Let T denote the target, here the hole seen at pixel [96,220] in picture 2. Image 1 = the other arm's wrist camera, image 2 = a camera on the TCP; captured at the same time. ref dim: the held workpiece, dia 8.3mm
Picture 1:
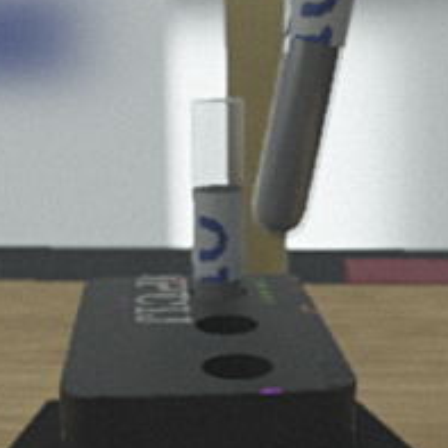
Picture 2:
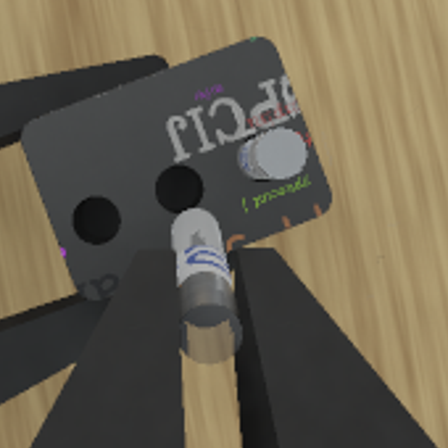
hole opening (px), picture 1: (237, 366)
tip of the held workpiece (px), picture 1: (275, 237)
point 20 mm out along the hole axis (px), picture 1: (237, 213)
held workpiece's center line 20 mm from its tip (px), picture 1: (303, 100)
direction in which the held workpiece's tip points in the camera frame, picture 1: [-0.16, 0.94, 0.31]
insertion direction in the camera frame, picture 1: [0.02, 0.97, 0.24]
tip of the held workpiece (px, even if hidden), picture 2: (194, 226)
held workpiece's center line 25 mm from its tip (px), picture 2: (200, 265)
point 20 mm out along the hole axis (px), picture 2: (90, 224)
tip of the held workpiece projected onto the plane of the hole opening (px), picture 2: (191, 223)
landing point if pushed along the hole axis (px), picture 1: (274, 323)
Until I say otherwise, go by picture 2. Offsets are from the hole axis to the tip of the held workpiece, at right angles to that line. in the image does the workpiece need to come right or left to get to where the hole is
left
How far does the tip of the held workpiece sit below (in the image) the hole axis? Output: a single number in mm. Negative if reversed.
+0.6
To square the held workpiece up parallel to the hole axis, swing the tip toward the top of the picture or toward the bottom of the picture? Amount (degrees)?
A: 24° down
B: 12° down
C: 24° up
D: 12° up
B
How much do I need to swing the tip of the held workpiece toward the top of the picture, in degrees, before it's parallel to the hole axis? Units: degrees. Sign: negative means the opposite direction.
-12
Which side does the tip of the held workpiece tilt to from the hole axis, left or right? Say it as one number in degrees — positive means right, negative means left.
0
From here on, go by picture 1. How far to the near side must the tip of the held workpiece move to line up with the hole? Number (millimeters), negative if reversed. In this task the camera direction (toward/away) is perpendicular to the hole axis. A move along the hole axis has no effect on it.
+17.6
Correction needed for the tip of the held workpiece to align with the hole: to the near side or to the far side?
near side
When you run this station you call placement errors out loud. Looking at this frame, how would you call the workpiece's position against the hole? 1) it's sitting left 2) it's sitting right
2
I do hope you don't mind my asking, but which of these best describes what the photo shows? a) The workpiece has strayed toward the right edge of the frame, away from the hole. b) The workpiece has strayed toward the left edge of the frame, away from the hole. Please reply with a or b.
a
